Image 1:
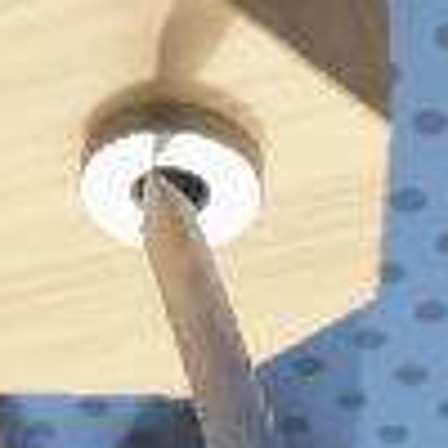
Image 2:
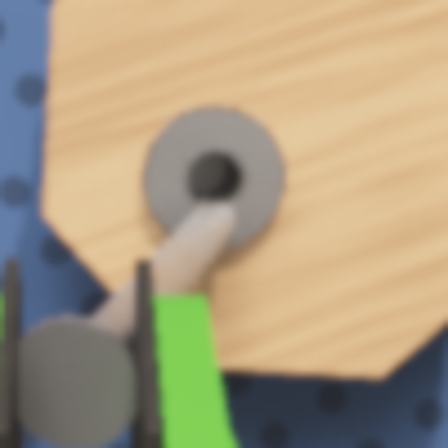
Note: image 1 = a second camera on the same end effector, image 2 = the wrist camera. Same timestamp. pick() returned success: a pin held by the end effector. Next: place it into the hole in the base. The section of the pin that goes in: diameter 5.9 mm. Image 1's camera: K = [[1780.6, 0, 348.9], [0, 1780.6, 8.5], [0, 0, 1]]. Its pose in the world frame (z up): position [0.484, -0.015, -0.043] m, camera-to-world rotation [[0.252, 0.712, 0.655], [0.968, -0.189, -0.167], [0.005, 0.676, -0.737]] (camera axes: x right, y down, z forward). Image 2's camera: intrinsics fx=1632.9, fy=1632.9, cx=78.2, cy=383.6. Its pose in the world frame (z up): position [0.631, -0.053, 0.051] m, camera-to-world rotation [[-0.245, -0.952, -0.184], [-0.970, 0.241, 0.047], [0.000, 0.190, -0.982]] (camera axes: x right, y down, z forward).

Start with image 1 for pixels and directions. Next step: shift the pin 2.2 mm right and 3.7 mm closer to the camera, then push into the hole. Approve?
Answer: No. That move goes the wrong way. Swing the pin's tail end 15° left and 12° farther from the camera, pivoting on its tip. Shift the pin 2.2 mm right and 3.7 mm farther from the camera. Then slide it straight in.
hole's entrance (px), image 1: (170, 193)
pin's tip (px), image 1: (150, 170)
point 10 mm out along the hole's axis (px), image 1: (163, 270)
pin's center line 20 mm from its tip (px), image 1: (194, 298)
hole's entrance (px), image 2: (215, 178)
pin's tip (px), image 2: (227, 209)
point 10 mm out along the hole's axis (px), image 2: (221, 184)
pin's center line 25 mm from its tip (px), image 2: (183, 258)
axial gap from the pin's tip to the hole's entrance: 0.3 mm
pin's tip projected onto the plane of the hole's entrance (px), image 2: (227, 208)
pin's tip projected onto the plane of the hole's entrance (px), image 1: (150, 167)
